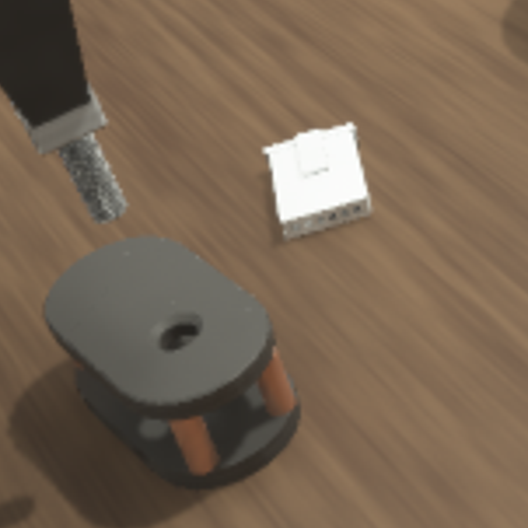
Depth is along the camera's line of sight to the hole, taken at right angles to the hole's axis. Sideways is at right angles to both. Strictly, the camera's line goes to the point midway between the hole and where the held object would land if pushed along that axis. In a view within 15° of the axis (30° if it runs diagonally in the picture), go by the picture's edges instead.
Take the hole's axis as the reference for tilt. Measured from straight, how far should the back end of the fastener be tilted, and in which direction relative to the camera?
7.5°, toward the camera
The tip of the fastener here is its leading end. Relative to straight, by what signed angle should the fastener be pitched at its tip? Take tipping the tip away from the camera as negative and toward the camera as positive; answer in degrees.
-7.5°
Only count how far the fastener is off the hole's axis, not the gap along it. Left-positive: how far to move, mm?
-2 mm
